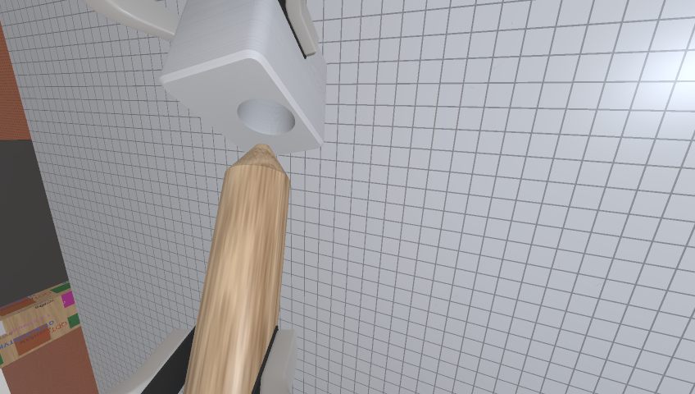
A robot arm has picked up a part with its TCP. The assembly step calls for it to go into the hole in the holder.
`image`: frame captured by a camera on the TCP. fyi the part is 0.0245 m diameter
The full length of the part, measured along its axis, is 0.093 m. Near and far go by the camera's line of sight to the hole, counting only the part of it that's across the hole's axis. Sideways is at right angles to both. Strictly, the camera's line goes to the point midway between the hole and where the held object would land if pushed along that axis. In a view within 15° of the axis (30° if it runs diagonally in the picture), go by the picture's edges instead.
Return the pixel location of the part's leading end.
(263, 147)
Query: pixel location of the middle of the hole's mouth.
(267, 118)
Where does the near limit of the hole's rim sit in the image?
(269, 99)
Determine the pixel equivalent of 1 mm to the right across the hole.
2.4
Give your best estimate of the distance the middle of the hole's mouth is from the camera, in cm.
12.5 cm
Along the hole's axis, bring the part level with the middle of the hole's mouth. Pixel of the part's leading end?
(267, 114)
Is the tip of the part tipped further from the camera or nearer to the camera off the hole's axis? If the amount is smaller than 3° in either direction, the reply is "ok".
ok
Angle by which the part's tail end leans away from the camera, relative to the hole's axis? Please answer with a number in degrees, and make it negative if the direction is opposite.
1
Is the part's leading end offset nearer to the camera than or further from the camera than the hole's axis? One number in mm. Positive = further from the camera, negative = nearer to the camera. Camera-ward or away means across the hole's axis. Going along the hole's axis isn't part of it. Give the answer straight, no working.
-3
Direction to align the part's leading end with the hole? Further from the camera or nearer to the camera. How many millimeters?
further, 3 mm
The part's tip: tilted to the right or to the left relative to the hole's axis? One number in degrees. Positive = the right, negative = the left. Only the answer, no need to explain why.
0
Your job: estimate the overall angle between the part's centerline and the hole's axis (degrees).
1°
